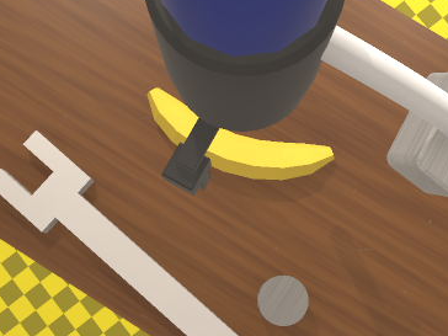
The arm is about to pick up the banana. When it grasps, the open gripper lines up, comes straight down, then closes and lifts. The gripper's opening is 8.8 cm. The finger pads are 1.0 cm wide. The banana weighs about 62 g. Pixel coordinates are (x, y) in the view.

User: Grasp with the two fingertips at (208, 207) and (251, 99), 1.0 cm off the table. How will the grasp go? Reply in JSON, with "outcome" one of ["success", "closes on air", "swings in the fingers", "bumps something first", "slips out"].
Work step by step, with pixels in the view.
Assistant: Way in: clear.
The fingers overlap it by 1.6 cm from their tips.
Width at the pads: 3.0 cm
Once gripped, the pads press on it head-on.
Weight: about 62 g
Center of mass: (232, 145), 0.6 cm horizontally from the middle of where it's gripped
The pads can hold that.
Answer: {"outcome": "success"}
